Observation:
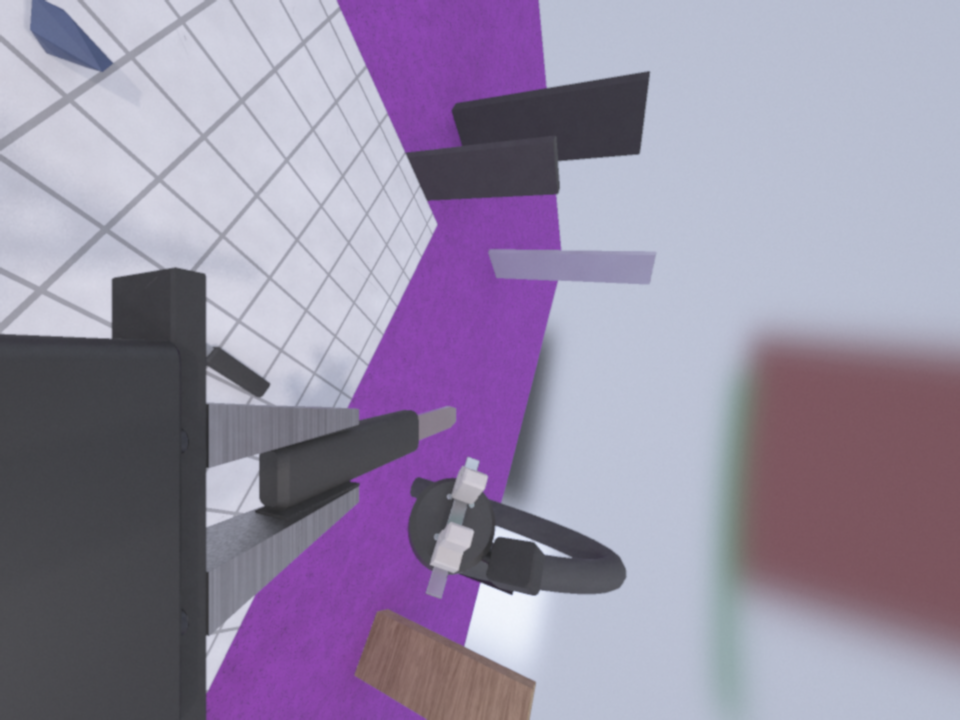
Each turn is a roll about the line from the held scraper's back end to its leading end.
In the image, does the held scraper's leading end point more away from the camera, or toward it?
away
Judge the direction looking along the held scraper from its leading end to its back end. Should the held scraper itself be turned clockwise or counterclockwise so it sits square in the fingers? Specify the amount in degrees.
0.0°
